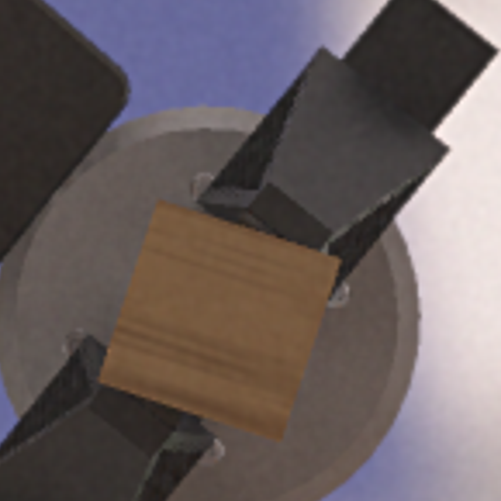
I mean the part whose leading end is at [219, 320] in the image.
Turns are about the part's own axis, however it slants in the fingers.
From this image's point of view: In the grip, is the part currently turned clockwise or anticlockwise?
Anticlockwise
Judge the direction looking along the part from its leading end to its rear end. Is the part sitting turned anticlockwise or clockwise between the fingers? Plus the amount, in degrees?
21° anticlockwise
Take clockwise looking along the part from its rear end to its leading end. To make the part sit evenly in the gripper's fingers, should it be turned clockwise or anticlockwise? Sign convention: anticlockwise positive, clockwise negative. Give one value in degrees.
21
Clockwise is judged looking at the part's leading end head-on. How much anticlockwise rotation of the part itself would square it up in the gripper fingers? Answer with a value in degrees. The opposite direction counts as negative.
-21
